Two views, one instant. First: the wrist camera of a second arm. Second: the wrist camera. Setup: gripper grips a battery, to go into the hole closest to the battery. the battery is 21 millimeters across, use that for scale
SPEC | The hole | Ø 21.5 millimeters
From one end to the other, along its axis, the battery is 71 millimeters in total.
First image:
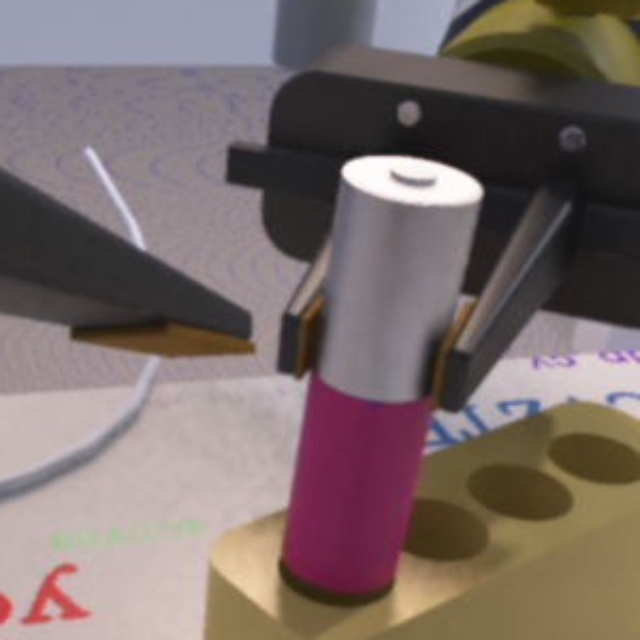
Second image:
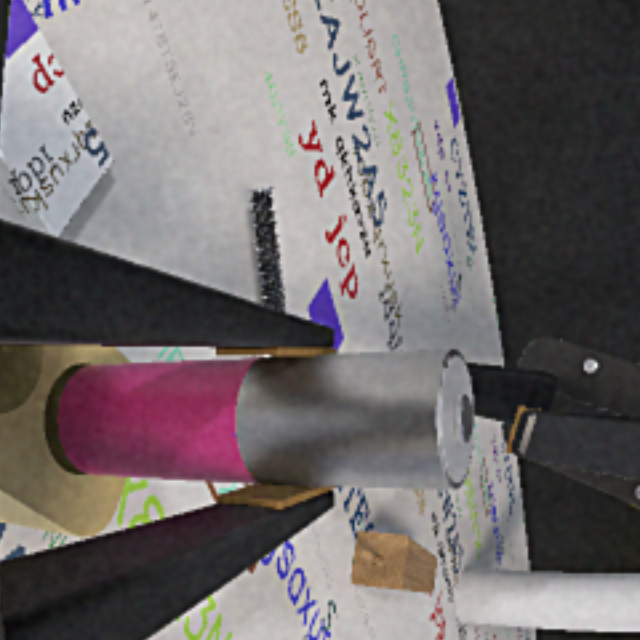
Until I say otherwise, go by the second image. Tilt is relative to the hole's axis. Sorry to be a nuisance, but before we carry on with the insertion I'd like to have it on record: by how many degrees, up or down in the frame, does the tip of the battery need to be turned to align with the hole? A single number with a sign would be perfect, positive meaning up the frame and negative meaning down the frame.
+2°
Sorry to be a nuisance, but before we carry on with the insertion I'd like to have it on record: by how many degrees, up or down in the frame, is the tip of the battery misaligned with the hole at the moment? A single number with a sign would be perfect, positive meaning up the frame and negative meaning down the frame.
-2°
